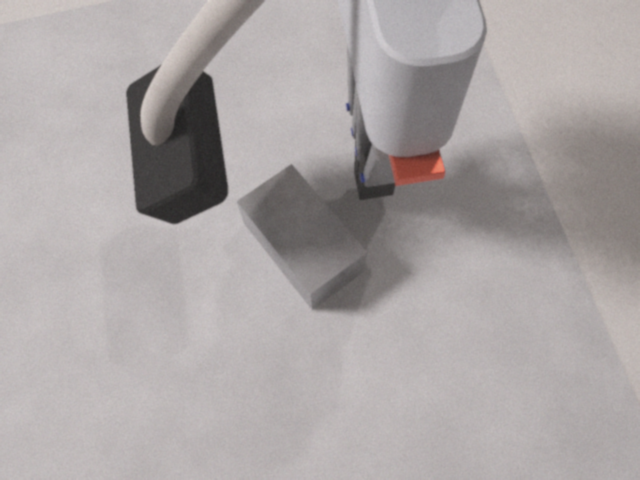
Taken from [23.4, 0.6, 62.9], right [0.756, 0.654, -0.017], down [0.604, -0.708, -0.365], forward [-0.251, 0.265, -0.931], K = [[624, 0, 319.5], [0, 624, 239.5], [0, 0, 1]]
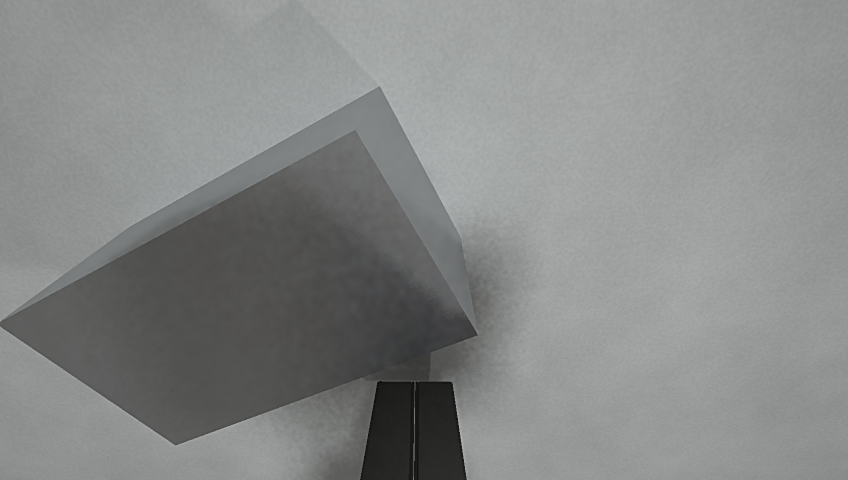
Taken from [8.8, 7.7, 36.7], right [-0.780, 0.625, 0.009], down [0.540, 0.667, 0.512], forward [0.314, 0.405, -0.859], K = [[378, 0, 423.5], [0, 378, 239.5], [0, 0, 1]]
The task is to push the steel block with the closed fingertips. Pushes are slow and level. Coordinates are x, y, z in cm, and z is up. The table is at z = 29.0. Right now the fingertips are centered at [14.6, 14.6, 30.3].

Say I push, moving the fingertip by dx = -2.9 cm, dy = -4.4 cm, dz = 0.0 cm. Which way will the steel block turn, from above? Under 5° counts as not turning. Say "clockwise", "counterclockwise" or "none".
counterclockwise

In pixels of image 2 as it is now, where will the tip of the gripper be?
[389, 238]

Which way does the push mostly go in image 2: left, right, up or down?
up
